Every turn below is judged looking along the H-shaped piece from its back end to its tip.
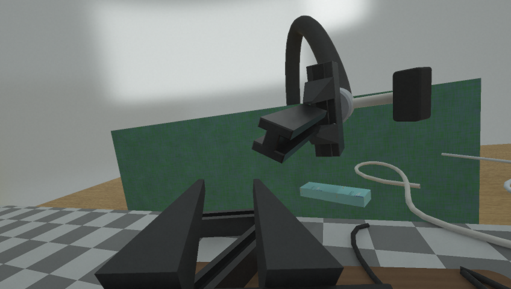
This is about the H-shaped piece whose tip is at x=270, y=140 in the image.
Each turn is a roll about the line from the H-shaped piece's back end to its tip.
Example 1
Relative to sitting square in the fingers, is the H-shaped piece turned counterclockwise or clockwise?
counterclockwise

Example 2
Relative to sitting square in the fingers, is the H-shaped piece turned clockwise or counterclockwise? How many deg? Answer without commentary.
27° counterclockwise
